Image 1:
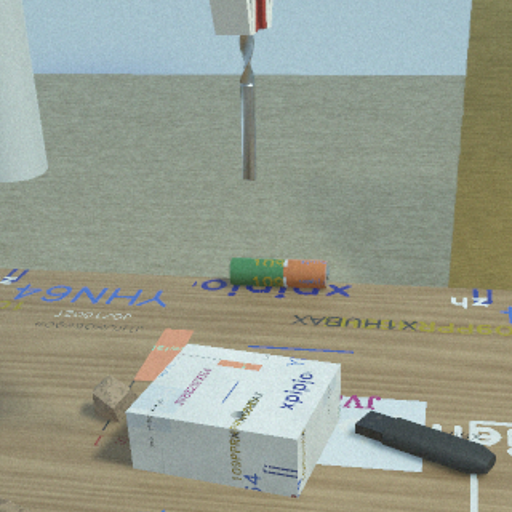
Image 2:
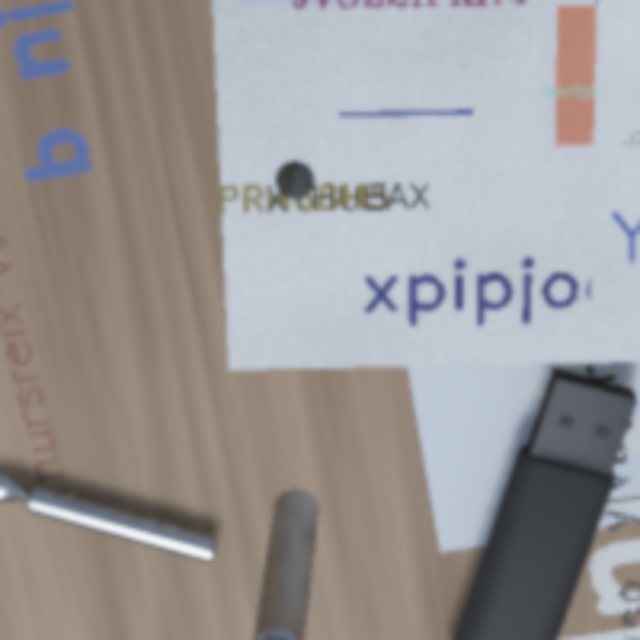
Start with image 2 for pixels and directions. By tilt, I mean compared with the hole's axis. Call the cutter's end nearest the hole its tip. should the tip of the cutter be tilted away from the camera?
yes

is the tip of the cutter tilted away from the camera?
no

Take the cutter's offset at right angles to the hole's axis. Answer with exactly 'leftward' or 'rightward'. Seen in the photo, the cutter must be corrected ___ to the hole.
leftward

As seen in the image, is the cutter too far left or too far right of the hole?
Too far right

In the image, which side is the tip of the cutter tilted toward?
Right

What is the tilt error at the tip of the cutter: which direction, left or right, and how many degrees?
Right, 2.0°

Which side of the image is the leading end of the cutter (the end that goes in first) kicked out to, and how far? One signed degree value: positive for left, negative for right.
-2.0°

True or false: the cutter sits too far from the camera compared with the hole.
True
